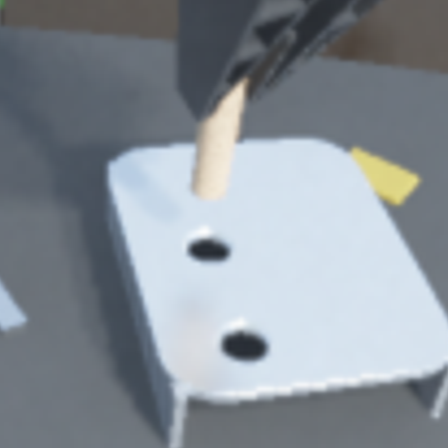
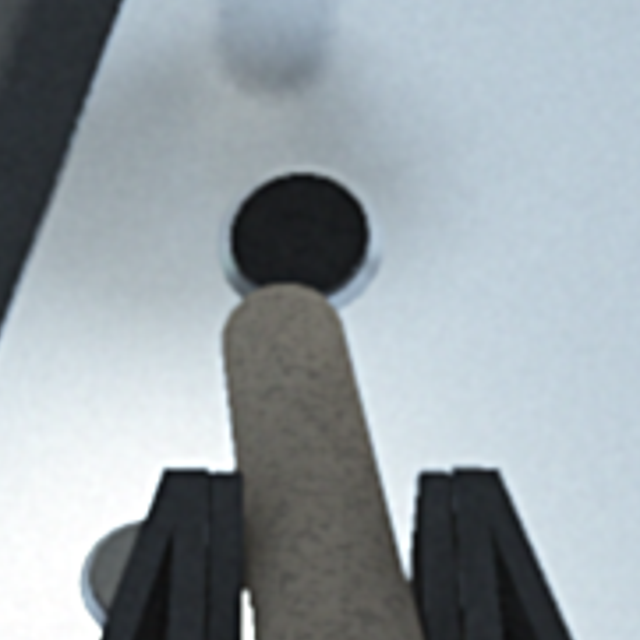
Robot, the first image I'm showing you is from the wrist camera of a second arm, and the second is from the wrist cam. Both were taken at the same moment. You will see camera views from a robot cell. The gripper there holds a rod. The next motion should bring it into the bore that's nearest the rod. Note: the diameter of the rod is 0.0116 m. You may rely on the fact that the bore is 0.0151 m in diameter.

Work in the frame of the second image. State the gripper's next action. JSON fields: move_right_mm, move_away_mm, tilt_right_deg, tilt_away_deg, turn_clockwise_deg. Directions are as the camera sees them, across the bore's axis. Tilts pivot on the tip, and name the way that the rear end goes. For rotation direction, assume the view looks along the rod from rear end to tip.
{"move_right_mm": 3.6, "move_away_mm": 0.5, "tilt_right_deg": 0, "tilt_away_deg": -2, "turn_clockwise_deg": 0}
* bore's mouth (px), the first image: (209, 246)
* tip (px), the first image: (208, 189)
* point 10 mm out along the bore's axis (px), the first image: (212, 222)
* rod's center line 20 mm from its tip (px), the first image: (216, 137)
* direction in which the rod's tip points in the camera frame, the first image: [-0.06, 0.73, 0.68]
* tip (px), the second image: (283, 341)
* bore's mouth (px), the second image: (300, 243)
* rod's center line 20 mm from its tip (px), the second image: (301, 445)
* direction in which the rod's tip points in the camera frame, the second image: [-0.02, -0.42, 0.91]
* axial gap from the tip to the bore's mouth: 25 mm
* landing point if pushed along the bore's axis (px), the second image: (266, 246)
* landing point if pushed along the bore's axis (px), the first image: (200, 250)
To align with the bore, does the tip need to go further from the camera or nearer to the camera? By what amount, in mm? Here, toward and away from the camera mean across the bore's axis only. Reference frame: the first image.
further, 3 mm
